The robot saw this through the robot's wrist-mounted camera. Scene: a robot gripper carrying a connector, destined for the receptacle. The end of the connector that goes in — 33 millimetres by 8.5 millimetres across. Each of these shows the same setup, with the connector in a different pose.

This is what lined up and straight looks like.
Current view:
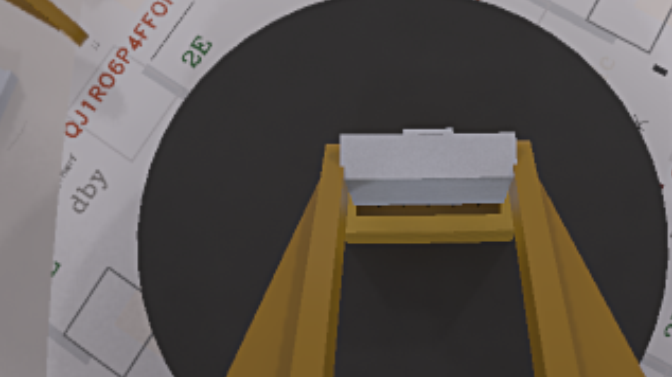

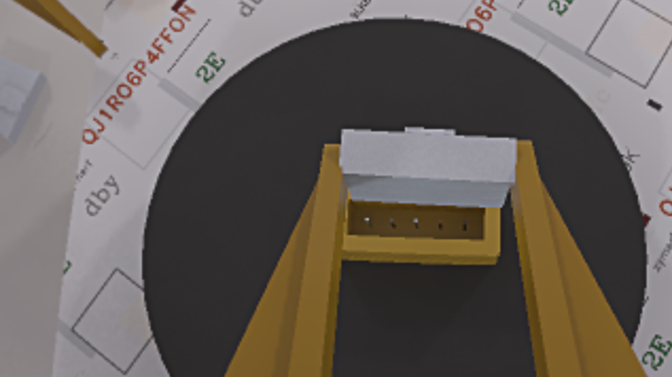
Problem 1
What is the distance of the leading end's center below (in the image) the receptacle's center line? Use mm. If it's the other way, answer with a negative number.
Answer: -3

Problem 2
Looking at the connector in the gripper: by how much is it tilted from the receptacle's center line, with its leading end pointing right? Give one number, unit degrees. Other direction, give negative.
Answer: -2

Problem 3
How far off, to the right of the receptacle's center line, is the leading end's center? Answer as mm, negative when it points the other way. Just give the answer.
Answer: 4
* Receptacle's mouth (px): (415, 219)
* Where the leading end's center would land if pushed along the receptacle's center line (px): (430, 208)

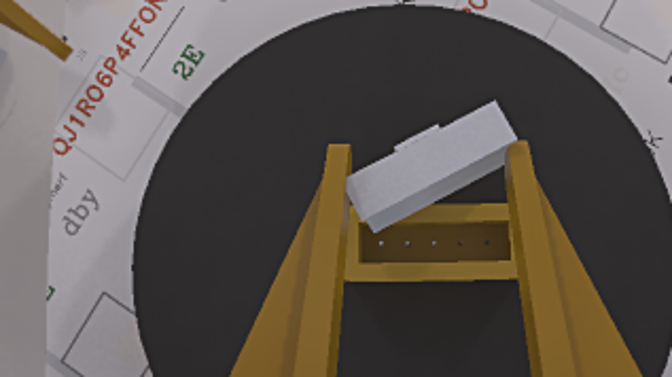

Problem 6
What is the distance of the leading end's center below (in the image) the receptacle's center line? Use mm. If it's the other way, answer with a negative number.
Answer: -13

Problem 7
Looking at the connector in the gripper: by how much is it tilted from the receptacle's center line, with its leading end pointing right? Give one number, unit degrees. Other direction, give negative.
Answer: 1

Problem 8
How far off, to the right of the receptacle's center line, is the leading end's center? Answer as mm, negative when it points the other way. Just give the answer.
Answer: -1
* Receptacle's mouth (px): (434, 242)
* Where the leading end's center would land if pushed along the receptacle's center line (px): (431, 183)

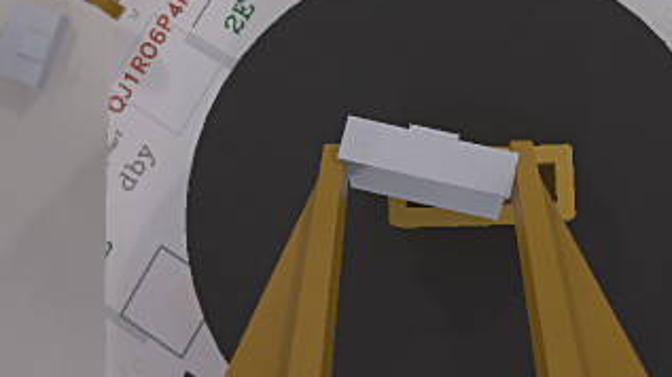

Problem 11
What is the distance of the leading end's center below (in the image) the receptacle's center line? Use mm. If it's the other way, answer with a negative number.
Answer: 0

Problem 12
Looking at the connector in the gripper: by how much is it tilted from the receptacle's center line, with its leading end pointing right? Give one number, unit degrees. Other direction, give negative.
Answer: -5

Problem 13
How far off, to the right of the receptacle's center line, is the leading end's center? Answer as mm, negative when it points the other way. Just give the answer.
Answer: -12
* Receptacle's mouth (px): (480, 185)
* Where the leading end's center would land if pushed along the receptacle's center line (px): (428, 186)

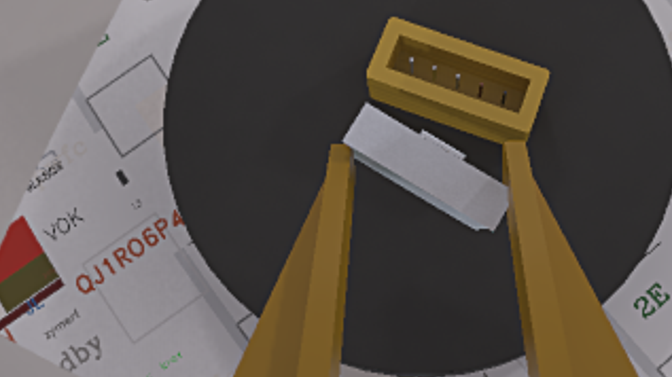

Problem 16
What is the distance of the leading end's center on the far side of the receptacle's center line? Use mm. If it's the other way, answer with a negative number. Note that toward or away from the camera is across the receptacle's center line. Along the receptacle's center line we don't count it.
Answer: -27

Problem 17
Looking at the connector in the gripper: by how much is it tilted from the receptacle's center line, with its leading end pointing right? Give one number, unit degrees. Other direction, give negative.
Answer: -5

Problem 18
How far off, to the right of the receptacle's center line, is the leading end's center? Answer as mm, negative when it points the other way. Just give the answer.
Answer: -7
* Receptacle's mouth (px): (458, 73)
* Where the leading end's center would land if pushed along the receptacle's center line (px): (420, 182)

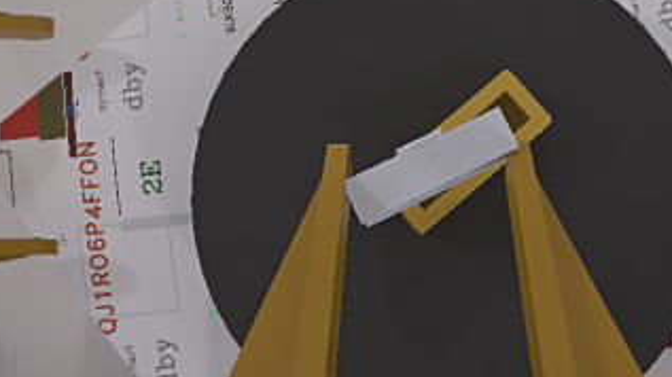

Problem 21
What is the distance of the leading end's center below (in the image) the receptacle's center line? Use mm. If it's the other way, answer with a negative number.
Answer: 8

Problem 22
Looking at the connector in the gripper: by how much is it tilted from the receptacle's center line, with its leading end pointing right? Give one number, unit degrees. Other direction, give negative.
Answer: 0

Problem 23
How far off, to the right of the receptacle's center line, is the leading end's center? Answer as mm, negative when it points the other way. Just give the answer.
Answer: -10
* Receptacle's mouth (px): (465, 149)
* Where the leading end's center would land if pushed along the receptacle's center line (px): (424, 182)

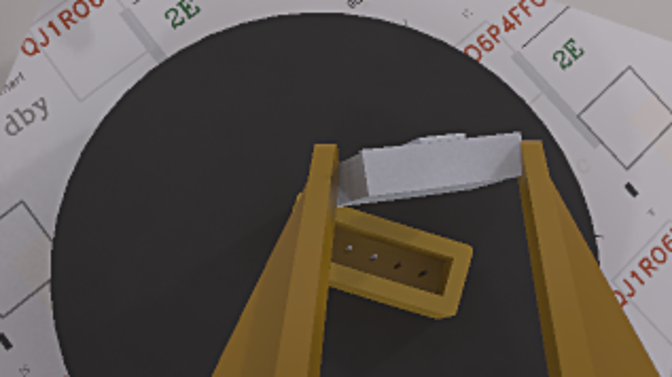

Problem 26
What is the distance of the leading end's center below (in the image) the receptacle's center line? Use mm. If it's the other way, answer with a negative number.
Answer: -17

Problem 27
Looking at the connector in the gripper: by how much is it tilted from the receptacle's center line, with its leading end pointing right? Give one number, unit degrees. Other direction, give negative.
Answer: -11

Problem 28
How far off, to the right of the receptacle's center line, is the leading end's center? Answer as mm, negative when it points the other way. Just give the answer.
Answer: 4
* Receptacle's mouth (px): (376, 255)
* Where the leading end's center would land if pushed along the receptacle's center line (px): (397, 183)
